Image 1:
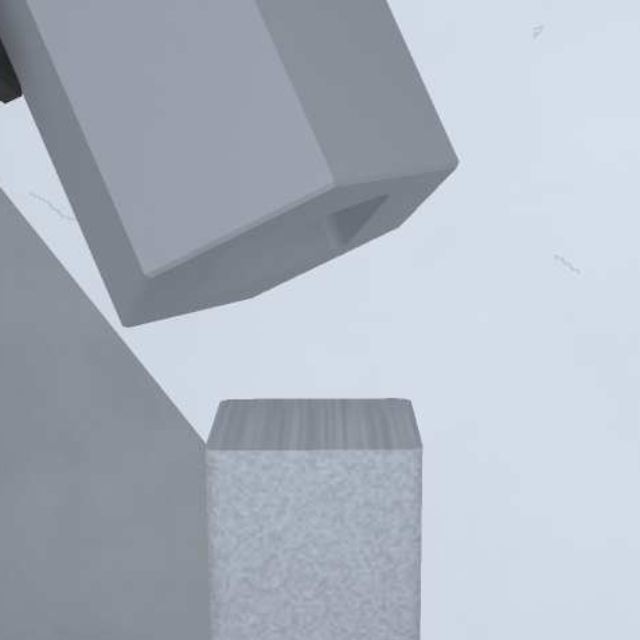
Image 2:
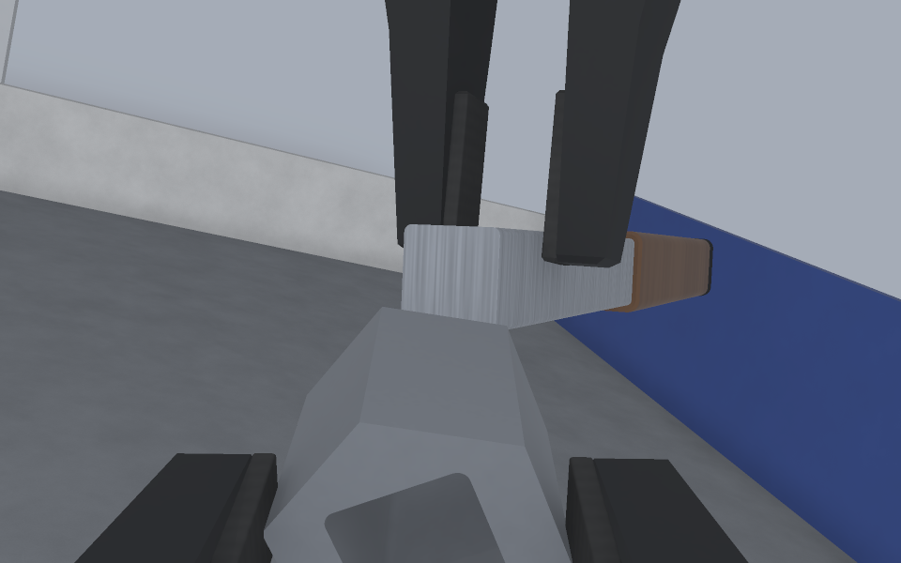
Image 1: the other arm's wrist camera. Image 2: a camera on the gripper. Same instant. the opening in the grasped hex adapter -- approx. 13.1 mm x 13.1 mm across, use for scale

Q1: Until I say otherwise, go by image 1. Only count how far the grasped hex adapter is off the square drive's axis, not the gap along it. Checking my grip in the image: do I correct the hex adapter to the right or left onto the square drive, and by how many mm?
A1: Right, 1.7 mm
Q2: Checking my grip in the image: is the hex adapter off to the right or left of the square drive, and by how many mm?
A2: Left, 1.7 mm
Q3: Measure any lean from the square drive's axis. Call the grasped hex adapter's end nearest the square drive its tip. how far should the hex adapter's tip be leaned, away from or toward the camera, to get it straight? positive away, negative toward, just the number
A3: +19°
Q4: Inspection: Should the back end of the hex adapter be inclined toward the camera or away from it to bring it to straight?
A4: The back end should be inclined 19° toward the camera.
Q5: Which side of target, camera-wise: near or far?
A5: Far.
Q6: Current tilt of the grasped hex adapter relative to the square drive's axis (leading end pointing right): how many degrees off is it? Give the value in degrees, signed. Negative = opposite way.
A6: +23
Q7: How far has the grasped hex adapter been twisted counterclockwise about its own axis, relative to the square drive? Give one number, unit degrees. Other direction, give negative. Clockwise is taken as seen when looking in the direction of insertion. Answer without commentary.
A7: +20
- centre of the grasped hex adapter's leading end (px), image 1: [287, 250]
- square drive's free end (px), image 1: [314, 422]
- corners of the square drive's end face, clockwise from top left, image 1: [220, 399], [410, 398], [423, 449], [204, 450]
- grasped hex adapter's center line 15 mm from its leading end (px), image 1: [205, 62]
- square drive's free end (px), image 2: [449, 277]
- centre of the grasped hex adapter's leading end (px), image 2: [427, 411]
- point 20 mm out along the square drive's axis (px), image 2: [370, 281]
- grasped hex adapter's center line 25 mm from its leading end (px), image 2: [421, 543]
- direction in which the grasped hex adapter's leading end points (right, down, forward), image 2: [0.00, -0.33, 0.94]
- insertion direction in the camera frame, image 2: [0.40, -0.02, 0.92]
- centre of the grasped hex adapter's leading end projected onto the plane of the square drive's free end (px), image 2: [458, 400]
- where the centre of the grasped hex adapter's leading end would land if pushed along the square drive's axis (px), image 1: [289, 371]
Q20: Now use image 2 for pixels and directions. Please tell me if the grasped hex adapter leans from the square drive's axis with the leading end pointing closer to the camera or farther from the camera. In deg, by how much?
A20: farther, 19 deg
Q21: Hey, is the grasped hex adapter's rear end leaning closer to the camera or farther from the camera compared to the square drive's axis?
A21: closer
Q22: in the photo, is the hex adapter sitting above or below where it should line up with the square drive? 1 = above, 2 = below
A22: 2
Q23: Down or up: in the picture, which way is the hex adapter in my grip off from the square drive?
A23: down
